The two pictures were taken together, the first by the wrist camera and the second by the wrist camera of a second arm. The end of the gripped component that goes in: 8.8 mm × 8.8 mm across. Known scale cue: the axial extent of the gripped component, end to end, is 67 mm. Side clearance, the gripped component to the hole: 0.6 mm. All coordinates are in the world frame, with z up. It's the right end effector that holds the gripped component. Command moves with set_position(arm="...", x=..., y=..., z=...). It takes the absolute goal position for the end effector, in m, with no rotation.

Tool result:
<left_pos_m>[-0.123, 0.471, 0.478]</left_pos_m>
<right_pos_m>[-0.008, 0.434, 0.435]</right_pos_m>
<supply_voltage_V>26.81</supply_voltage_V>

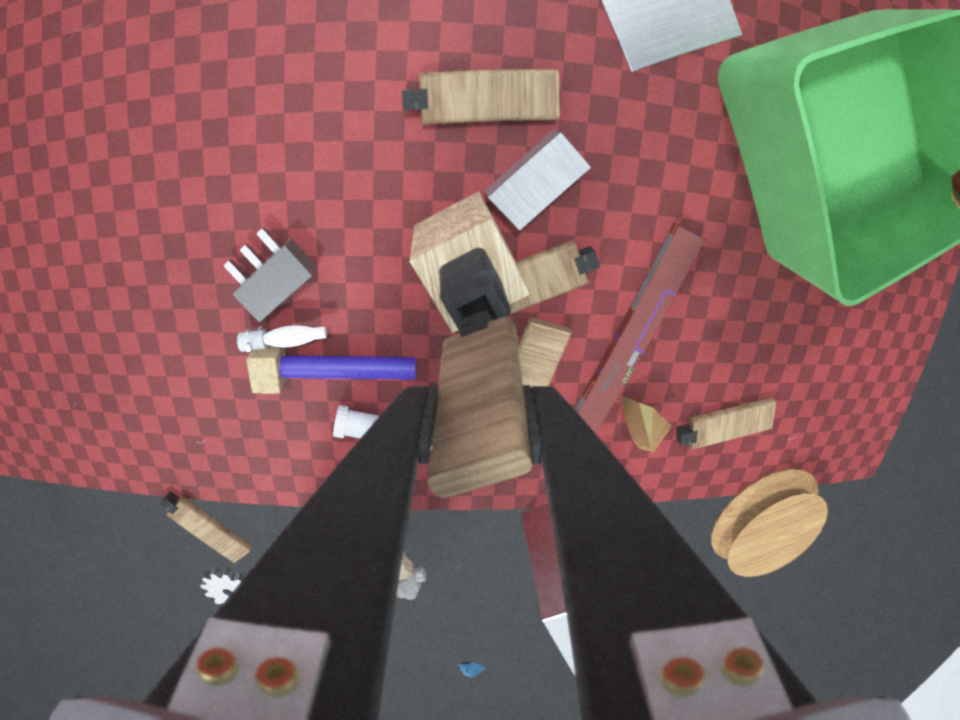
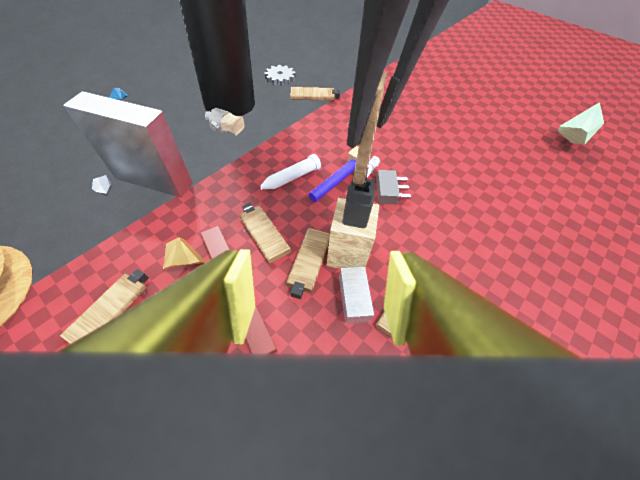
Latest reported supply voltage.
26.81 V

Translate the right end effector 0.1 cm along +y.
set_position(arm="right", x=-0.008, y=0.435, z=0.435)

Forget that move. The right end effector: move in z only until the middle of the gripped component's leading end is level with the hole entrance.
set_position(arm="right", x=-0.008, y=0.434, z=0.433)
